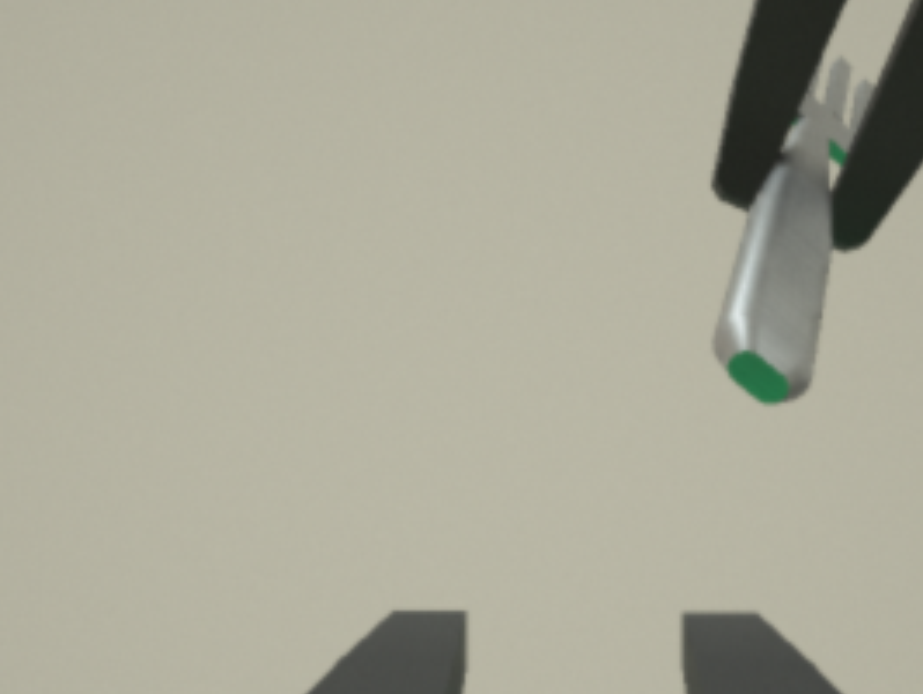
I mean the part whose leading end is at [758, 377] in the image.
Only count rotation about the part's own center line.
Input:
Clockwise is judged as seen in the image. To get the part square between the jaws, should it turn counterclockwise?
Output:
Yes
